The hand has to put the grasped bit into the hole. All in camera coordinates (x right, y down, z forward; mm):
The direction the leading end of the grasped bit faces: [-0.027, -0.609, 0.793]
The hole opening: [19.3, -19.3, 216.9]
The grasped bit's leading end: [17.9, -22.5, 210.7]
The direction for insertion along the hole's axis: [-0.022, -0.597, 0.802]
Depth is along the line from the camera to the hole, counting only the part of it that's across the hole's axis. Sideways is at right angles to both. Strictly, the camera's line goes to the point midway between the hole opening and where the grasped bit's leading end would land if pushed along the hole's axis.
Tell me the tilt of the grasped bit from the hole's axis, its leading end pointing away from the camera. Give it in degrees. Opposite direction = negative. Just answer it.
-1

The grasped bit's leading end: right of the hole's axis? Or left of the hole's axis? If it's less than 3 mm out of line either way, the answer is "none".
none

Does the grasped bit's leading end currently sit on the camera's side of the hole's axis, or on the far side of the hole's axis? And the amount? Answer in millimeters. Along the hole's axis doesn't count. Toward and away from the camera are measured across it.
camera's side, 6.4 mm
